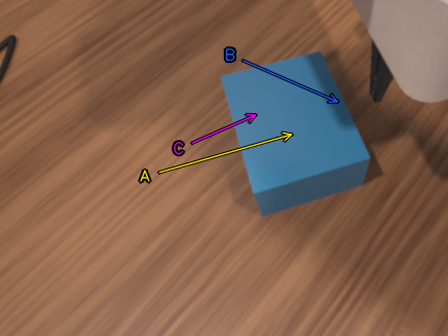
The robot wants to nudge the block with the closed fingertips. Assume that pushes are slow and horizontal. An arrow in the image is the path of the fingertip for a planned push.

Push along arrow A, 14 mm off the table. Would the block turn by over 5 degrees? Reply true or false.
false
